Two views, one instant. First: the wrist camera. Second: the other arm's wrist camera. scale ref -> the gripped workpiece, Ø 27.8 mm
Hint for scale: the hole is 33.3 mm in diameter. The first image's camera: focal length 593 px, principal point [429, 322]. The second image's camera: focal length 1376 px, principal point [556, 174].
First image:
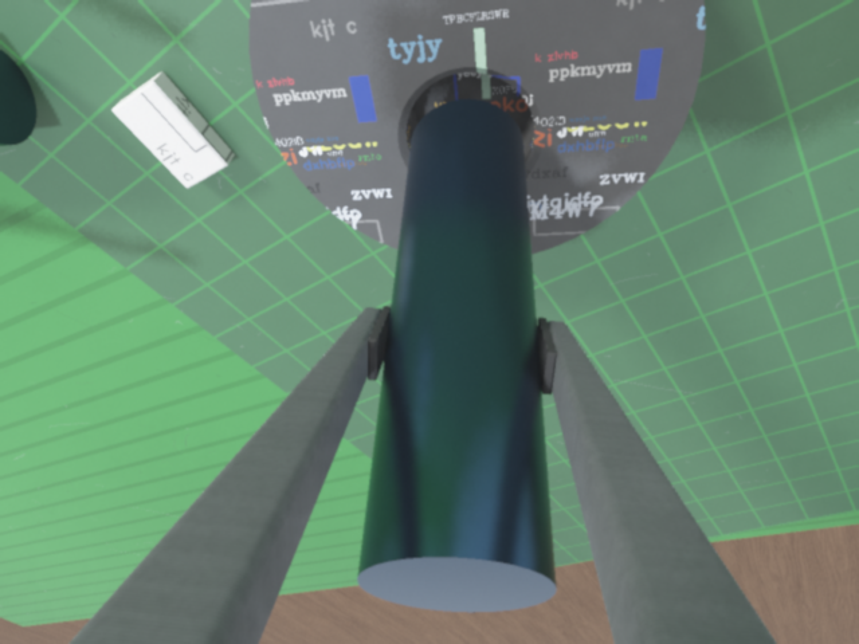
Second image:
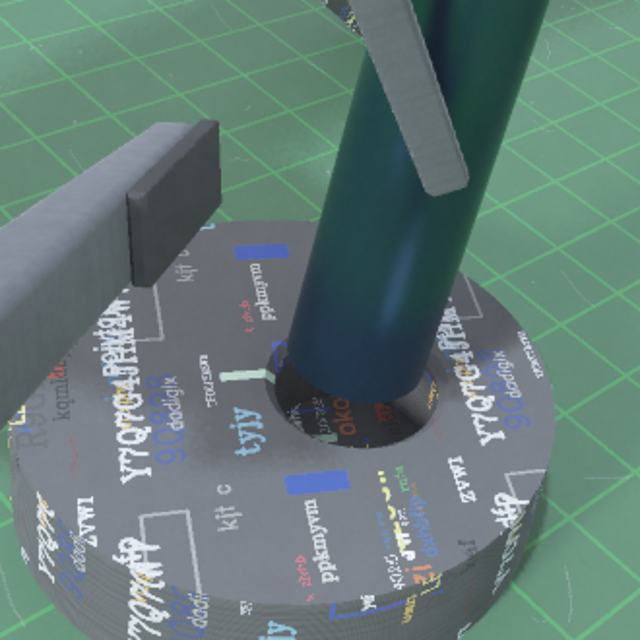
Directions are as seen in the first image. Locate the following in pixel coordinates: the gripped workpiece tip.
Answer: [466, 150]
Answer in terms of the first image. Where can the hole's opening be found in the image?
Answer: [469, 140]
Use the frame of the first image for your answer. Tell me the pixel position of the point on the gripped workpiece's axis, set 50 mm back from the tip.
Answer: [462, 305]
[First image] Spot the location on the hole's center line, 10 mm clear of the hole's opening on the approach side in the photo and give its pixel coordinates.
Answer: [468, 160]
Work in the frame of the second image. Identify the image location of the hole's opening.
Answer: [358, 380]
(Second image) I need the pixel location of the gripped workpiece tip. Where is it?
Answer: [356, 354]
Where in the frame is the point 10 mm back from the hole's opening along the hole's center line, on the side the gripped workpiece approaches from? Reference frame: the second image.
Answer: [364, 344]
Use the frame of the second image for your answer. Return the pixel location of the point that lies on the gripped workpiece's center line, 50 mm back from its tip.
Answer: [419, 147]
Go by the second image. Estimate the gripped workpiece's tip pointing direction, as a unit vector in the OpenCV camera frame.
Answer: [-0.30, 0.81, 0.50]
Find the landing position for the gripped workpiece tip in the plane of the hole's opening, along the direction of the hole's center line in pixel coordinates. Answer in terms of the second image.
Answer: [352, 382]
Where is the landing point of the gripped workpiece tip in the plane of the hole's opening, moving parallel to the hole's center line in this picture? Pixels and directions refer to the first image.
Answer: [467, 135]
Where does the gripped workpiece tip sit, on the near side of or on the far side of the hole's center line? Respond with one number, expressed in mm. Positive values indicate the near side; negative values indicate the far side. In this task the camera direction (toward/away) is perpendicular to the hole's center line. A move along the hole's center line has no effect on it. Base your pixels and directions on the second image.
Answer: +1
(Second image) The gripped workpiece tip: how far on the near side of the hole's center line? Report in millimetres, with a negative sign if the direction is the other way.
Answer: +1
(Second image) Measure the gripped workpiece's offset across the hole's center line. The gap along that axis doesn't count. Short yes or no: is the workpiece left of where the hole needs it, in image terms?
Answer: Yes
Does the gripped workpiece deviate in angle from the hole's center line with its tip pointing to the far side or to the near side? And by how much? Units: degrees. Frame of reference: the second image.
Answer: Near side, 3 degrees
